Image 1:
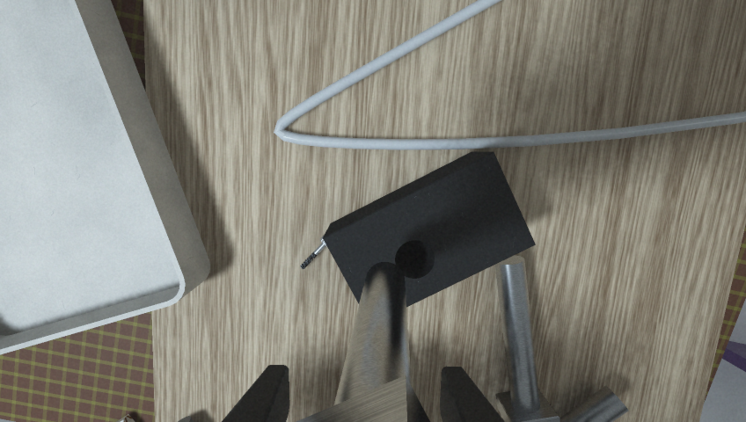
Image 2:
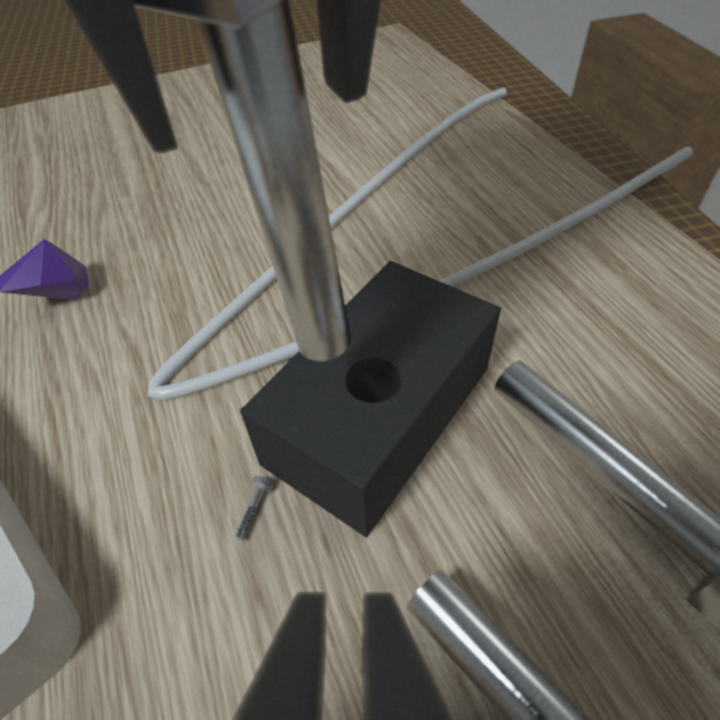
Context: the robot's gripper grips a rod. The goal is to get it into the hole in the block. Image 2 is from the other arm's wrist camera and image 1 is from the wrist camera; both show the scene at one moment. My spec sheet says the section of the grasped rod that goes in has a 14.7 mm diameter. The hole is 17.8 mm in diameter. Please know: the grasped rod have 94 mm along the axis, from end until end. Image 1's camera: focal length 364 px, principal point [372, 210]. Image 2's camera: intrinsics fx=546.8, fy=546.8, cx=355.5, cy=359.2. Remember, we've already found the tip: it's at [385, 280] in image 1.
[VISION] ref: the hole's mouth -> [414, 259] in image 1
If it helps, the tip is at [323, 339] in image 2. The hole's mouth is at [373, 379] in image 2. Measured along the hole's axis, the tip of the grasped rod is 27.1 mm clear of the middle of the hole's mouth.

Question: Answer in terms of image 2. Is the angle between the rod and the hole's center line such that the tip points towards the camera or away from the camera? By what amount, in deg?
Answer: 2° away
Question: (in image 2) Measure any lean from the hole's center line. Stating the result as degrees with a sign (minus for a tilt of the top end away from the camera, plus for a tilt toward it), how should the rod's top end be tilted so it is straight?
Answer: -2°
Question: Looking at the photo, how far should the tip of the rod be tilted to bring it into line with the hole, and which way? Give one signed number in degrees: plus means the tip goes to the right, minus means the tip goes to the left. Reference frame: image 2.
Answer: -4°
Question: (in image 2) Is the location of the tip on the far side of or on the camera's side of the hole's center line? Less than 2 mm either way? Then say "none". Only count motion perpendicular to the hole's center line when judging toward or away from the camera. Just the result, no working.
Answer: camera's side
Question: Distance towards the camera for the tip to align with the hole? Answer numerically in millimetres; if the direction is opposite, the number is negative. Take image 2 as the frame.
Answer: -6
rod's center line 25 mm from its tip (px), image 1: [382, 308]
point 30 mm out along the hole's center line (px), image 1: [425, 283]
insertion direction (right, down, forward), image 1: [-0.01, -0.16, 0.99]
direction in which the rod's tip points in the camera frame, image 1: [0.06, -0.16, 0.99]
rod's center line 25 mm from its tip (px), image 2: [307, 270]
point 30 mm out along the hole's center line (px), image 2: [371, 312]
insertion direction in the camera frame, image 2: [0.04, 0.64, 0.77]
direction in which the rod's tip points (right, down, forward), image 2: [0.11, 0.61, 0.79]
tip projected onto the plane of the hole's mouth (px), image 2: [331, 398]
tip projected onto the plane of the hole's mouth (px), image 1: [382, 259]
